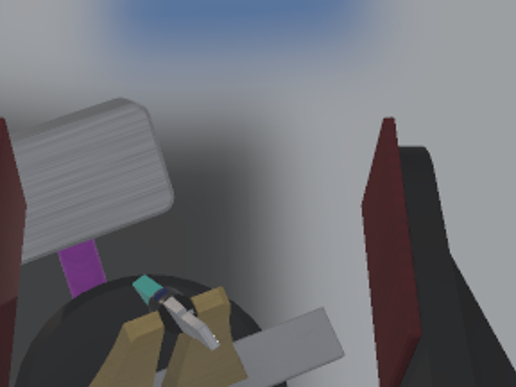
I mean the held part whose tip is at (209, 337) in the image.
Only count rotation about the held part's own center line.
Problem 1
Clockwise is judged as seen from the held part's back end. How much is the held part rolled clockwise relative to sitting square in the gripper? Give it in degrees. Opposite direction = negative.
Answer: 17
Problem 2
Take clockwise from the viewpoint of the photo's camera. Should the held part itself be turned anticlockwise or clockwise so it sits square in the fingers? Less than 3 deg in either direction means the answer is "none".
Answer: clockwise
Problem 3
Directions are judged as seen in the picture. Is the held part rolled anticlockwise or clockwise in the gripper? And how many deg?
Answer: 17 deg anticlockwise
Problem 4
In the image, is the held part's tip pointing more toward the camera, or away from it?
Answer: toward
